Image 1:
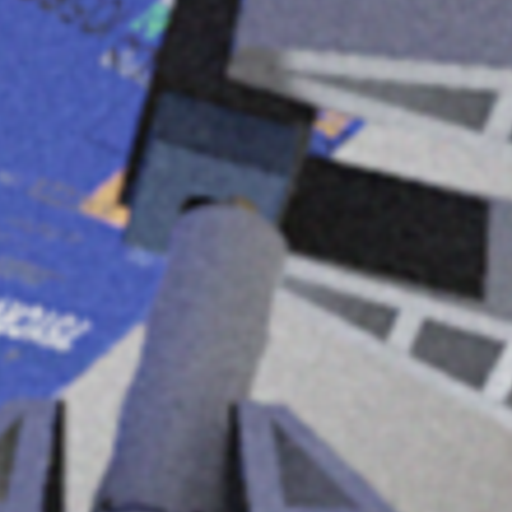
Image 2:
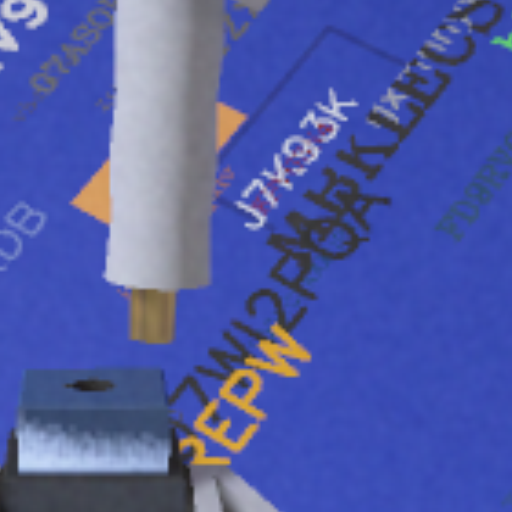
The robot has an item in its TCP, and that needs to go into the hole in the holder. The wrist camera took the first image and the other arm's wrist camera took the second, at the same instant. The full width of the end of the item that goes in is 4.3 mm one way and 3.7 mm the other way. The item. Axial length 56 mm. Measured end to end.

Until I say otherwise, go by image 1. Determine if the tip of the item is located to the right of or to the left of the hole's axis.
Right

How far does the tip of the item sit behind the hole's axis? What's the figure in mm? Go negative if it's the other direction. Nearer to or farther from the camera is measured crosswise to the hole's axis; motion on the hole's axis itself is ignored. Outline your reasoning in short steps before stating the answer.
Image 1: tip at (238, 211), hole at (201, 212)
Image 2: tip at (154, 339), hole at (93, 385)
Let g be the gap along the axis, d the offset away from image 1's camera, and s the offset to the right in image 1
s ≈ 3.3 mm
In image 1 it looks -0.8 mm out along the axis: 0.66 g + 0.75 d - 0.01 s = -0.8
In image 2 it looks 4.2 mm out along the axis: 0.96 g - 0.03 d - 0.27 s = 4.2
Solving: g = 5.1 mm, d = -5.5 mm
So: -5.5

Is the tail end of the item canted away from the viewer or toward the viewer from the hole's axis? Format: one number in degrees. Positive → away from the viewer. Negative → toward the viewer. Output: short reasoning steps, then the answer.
If it were straight, the item would be seen about 41° from end-on
It's seen about 38° from end-on
Its tail end leans 41 - 38 = 3° toward the viewer, so its tip points away from the viewer
So: -3

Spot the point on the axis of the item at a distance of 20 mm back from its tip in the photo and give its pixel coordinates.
(200, 357)

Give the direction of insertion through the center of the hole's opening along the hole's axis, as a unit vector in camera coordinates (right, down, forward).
[0.19, -0.72, 0.66]

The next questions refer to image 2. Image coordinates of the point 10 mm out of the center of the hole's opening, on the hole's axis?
(92, 283)

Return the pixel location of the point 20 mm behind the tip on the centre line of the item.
(165, 122)

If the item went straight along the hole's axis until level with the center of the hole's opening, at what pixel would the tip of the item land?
(154, 393)

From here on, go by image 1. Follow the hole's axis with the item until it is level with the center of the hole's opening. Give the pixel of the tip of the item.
(246, 174)

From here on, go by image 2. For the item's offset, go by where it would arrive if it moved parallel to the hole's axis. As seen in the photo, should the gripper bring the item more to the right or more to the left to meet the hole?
It should bring it more to the left.
